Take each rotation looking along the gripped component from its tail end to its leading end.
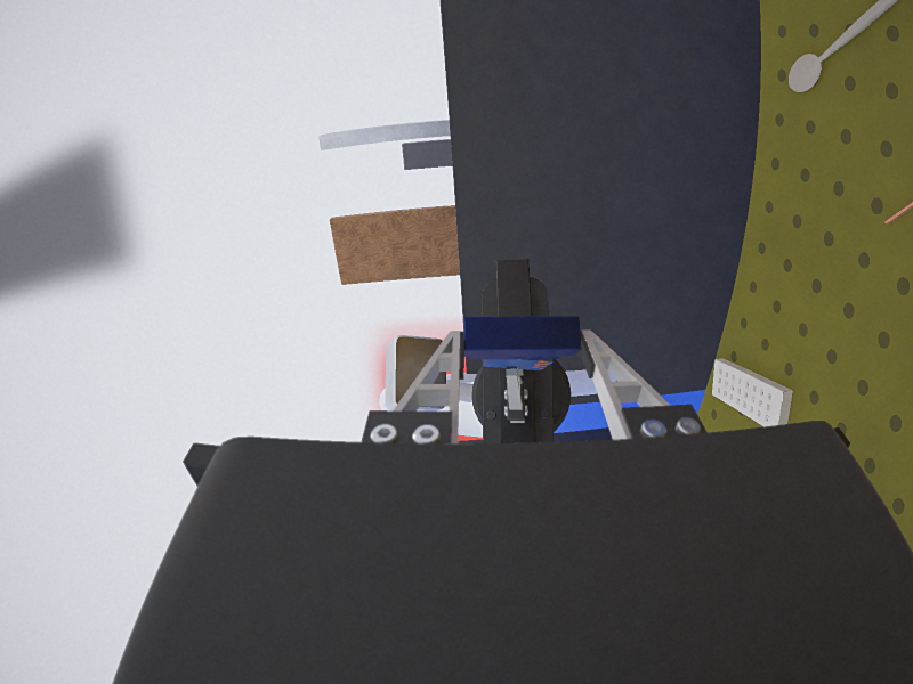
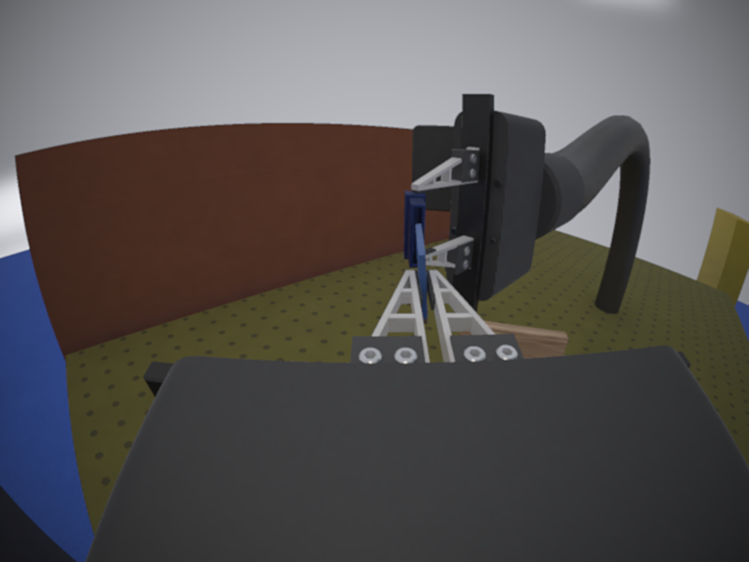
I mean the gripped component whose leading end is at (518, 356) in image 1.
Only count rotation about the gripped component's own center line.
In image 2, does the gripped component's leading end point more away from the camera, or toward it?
Away
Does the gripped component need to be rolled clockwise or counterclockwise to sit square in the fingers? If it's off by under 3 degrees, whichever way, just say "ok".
Clockwise
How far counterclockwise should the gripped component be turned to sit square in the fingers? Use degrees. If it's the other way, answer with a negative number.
-5
